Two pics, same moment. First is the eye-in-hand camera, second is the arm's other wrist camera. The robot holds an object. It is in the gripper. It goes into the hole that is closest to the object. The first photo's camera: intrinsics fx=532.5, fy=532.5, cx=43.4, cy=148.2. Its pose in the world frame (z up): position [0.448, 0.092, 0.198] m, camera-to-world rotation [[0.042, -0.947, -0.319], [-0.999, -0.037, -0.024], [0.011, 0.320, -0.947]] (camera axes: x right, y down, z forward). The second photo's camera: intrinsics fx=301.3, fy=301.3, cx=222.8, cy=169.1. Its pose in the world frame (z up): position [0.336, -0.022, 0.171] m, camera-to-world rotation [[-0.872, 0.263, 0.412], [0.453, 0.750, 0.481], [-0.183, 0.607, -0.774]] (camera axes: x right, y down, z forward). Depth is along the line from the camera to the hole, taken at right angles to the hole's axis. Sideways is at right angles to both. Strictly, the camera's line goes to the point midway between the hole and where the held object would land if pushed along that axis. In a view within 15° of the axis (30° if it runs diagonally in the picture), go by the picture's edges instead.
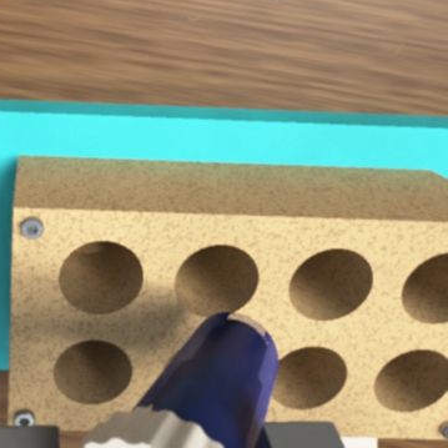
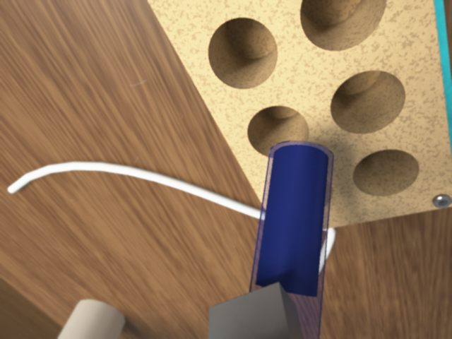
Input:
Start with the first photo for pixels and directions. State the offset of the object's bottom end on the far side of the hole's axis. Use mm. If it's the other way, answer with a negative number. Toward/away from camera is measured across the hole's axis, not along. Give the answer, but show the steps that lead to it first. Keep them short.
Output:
The first photo: tip at (234, 352), hole at (216, 282)
The second photo: tip at (301, 152), hole at (277, 133)
Let g be the gap along the axis, d the offset away from the first photo's camera, and s the offset to the right in the first photo
s ≈ -4.8 mm
In the first photo it looks 17.7 mm out along the axis: 0.6 g + 0.8 d + 0.02 s = 17.7
In the second photo it looks 5.8 mm out along the axis: 0.51 g - 0.72 d - 0.46 s = 5.8
Solving: g = 18.7 mm, d = 8.2 mm
So: 8.2
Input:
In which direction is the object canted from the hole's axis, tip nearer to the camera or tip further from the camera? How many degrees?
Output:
32° further
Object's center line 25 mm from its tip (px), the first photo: (217, 386)
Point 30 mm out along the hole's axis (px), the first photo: (256, 351)
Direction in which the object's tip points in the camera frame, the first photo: [0.47, 0.03, 0.88]
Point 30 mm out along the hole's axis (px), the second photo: (273, 180)
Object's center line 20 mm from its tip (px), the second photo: (294, 208)
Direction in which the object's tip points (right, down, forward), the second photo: [0.18, -0.94, 0.28]
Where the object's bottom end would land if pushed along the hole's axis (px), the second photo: (300, 125)
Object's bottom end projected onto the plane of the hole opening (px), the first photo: (212, 309)
